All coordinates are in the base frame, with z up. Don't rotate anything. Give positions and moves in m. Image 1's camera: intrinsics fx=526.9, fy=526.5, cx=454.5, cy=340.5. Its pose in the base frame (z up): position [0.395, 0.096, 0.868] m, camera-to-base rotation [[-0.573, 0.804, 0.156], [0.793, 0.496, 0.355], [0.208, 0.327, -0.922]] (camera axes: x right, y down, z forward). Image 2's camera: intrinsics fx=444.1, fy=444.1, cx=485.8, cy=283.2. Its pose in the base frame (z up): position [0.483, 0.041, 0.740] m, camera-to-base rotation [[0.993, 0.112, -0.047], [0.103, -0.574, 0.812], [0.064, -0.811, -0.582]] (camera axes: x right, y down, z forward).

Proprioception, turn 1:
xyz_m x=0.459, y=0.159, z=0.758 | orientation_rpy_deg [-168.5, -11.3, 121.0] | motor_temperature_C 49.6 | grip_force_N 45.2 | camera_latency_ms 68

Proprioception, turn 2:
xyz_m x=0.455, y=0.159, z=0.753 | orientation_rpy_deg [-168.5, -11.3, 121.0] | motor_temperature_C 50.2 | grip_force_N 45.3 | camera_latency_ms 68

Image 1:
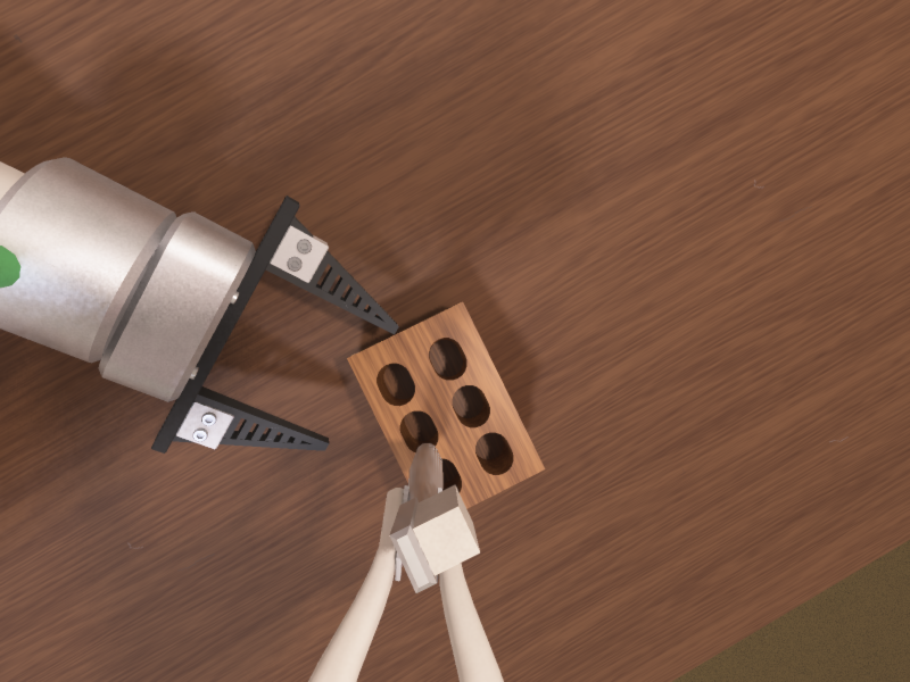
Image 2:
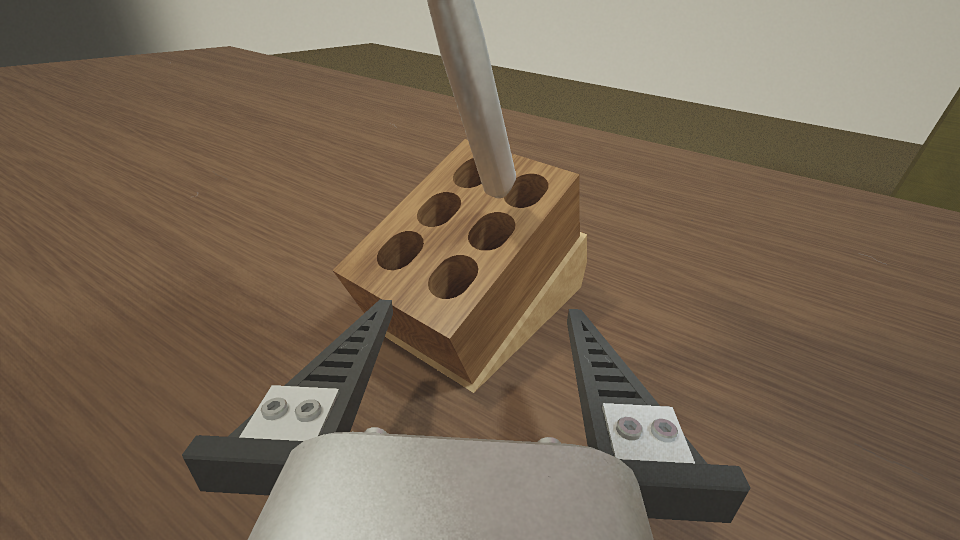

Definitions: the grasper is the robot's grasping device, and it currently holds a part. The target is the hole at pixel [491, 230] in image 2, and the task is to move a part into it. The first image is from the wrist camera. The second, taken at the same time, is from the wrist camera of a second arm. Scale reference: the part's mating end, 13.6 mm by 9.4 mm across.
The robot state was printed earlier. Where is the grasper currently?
x=0.455, y=0.159, z=0.753
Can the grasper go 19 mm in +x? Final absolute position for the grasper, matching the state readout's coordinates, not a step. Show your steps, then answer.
Now at x=0.455, y=0.159, z=0.753
Move by x=0.019, y=0.000, z=0.000
x: 0.455 + 0.019 = 0.474
y: 0.159 + 0.000 = 0.159
z: 0.753 + 0.000 = 0.753
Final answer: x=0.474, y=0.159, z=0.753
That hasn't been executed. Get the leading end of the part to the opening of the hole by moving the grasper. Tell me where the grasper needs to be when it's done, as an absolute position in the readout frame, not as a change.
x=0.453, y=0.155, z=0.738
